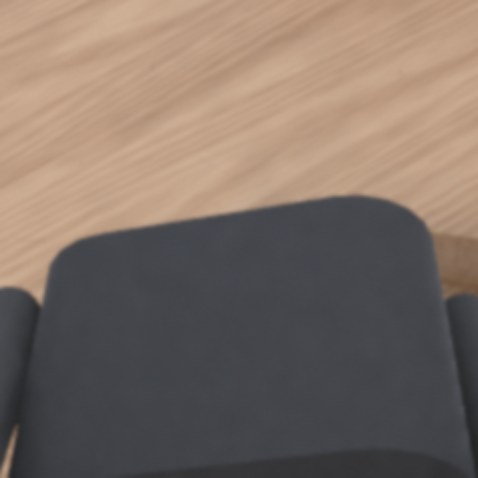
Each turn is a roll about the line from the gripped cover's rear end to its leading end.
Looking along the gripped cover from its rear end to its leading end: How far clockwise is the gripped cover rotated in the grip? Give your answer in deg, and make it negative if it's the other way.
-15
